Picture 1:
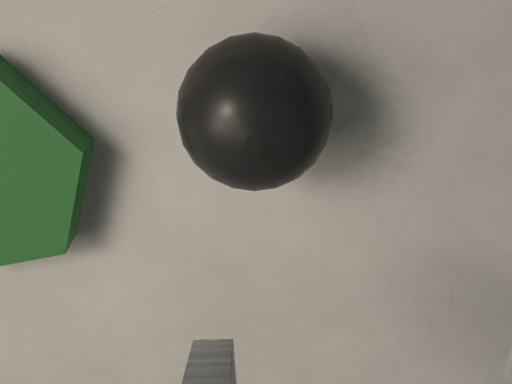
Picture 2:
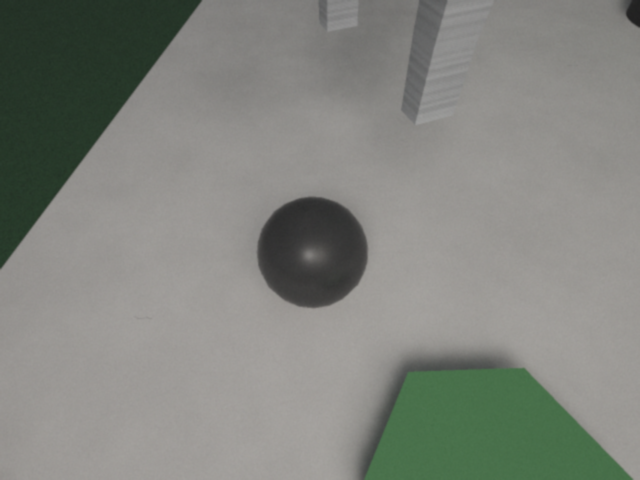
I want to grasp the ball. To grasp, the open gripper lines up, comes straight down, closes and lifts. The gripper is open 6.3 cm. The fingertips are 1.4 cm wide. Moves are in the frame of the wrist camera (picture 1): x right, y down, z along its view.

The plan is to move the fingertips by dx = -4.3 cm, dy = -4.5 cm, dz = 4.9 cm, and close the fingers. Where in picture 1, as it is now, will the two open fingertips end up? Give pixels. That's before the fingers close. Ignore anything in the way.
[111, 174] and [303, 168]

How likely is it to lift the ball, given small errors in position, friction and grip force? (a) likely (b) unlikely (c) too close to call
b

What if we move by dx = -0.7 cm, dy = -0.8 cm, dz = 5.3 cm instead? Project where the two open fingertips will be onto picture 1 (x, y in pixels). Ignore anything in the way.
[221, 283] and [408, 278]
